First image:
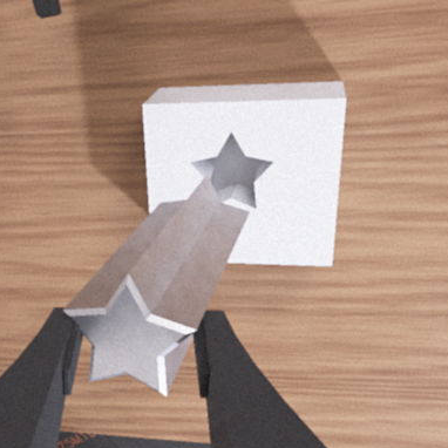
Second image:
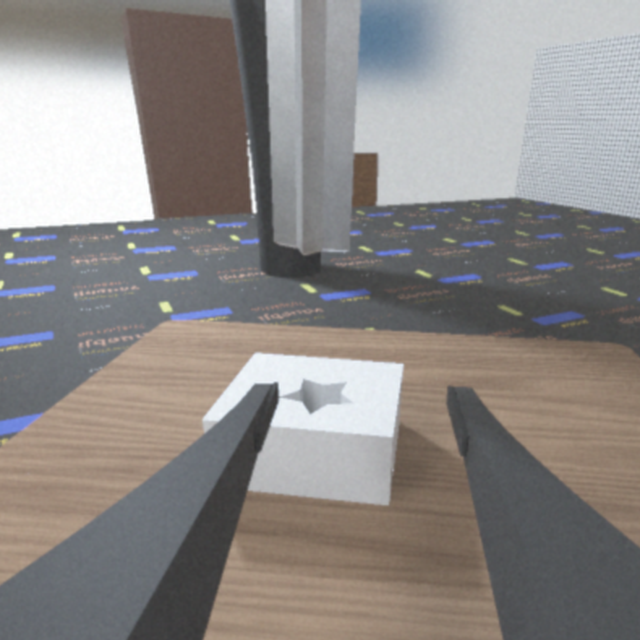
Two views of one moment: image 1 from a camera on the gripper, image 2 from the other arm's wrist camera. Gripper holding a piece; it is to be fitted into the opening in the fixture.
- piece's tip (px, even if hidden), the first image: [204, 220]
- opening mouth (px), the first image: [231, 175]
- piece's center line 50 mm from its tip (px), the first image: [172, 268]
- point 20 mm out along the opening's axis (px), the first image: [226, 188]
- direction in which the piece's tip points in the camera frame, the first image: [0.30, -0.43, 0.85]
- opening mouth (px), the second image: [318, 394]
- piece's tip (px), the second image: [314, 245]
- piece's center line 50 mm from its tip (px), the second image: [315, 116]
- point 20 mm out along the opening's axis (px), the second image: [318, 359]
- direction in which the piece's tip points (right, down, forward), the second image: [-0.05, 0.85, 0.53]
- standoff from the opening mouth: 79 mm
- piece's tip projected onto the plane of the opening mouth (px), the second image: [318, 401]
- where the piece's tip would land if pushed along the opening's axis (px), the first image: [228, 159]
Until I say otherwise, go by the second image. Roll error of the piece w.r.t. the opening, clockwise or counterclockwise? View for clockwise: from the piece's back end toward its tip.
clockwise
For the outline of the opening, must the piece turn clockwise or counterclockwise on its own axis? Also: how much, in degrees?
counterclockwise, 4°
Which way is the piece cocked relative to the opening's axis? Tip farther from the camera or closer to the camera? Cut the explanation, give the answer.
farther
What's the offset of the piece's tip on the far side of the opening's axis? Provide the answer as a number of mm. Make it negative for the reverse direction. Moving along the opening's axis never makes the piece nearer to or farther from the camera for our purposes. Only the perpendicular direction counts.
-8
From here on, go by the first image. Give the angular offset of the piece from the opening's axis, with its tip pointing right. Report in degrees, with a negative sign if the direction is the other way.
+4
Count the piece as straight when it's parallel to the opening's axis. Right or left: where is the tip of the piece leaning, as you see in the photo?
right
